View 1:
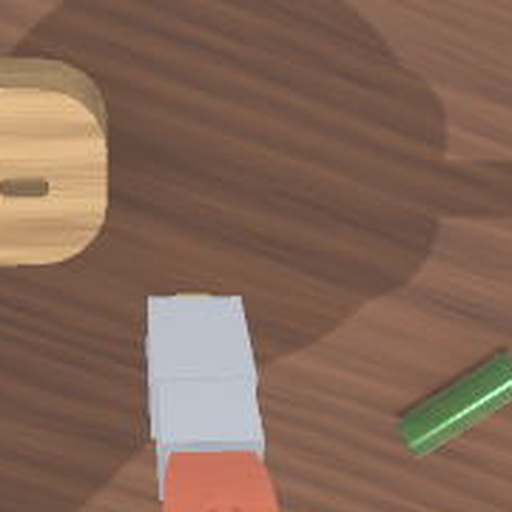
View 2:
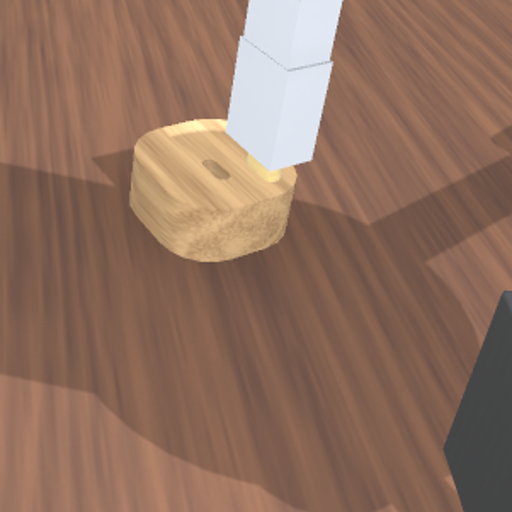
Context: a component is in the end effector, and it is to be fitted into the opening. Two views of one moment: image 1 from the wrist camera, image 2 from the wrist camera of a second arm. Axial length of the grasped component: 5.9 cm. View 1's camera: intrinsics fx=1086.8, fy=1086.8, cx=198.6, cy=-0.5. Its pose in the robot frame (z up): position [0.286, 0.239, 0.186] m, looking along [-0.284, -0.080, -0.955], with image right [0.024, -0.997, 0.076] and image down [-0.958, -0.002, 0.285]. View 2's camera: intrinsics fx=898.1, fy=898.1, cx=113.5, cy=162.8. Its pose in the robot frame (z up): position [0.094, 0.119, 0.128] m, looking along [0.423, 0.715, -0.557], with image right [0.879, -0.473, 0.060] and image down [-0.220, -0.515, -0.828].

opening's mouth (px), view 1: (23, 187)
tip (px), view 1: (191, 303)
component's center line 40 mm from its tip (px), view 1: (213, 481)
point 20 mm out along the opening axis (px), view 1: (13, 246)
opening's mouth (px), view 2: (215, 169)
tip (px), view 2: (263, 170)
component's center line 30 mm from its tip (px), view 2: (289, 25)
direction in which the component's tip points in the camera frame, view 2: [-0.06, 0.83, 0.56]
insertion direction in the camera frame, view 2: [-0.06, 0.83, 0.56]
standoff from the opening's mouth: 0.020 m
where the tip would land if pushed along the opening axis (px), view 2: (247, 252)
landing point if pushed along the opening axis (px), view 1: (183, 241)

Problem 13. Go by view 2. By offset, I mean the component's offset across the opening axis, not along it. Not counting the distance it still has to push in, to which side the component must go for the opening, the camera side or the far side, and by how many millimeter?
To the far side, 28 mm.

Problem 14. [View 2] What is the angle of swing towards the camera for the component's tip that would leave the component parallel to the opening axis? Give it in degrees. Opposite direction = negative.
0

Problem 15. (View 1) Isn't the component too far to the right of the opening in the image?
Yes

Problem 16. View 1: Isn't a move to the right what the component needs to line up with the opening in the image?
No
